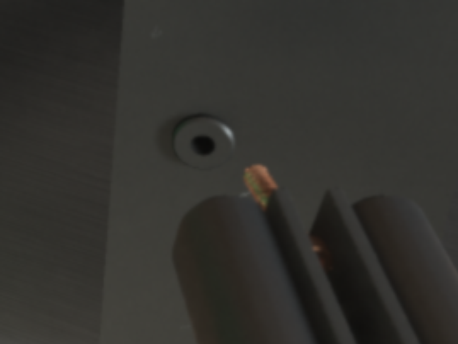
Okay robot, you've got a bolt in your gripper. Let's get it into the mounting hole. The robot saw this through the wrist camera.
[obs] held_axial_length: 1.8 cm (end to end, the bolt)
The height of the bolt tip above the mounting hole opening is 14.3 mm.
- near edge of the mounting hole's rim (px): [202, 135]
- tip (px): [255, 174]

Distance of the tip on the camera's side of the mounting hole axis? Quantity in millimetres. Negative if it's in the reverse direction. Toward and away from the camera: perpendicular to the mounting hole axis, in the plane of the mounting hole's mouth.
4.8

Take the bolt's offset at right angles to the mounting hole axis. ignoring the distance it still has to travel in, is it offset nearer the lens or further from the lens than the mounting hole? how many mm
nearer the lens, 4.8 mm
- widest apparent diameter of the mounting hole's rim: 25 px
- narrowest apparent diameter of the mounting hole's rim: 20 px
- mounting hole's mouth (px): [202, 145]
